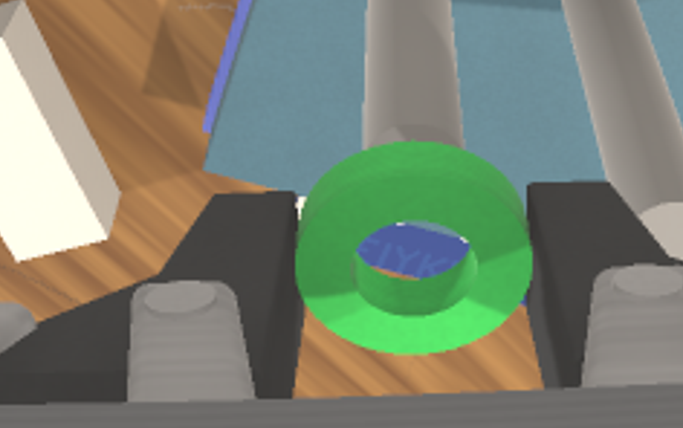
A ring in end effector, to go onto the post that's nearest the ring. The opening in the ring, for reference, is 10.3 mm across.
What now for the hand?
It's lined up and straight, so push it straight on.
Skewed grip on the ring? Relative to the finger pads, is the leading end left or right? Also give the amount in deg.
0°
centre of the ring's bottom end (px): x=412, y=233
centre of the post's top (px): x=414, y=166
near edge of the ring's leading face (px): x=409, y=139
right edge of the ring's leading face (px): x=526, y=229
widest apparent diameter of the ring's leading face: 228 px
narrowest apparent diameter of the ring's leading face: 177 px
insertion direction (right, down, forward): [-0.07, -0.67, 0.74]
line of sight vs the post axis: 36°
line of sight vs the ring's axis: 39°
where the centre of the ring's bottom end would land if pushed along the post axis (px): x=410, y=166
